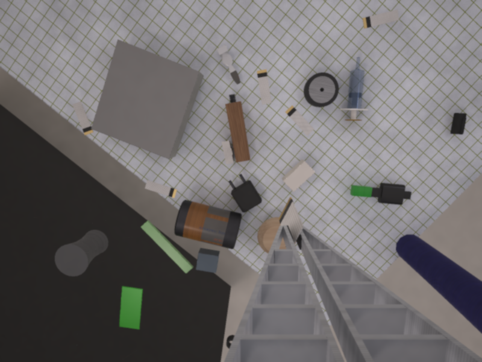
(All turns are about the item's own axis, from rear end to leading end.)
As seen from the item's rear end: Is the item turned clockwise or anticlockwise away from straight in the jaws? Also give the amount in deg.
26° clockwise

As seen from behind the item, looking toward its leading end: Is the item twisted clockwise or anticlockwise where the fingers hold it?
clockwise

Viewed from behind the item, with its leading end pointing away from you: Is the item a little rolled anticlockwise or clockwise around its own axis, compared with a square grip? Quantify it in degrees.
26° clockwise
